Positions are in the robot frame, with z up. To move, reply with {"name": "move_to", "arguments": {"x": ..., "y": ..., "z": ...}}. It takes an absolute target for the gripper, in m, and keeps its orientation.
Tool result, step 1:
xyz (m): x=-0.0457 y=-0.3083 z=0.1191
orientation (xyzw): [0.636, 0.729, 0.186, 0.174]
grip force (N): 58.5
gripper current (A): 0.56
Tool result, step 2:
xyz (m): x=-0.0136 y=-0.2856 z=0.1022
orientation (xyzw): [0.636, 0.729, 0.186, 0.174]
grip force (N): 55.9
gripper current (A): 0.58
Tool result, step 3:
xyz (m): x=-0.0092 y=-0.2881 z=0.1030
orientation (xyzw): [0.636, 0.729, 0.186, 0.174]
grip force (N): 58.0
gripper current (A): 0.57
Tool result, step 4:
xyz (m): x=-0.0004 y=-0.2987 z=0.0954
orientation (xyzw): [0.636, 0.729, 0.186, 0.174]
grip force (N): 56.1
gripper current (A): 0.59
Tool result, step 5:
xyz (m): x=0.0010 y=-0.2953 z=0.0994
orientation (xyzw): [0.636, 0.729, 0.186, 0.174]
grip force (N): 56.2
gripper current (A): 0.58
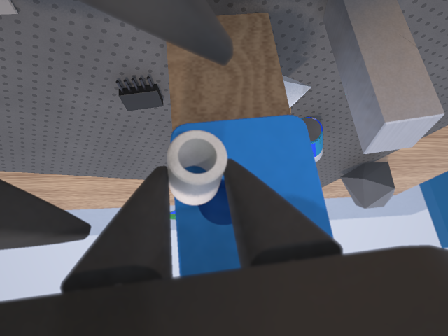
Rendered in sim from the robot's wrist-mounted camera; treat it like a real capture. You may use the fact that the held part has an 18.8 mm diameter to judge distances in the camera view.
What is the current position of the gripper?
x=0.0010 y=-0.2953 z=0.0994

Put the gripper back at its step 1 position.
{"name": "move_to", "arguments": {"x": -0.0457, "y": -0.3083, "z": 0.1191}}
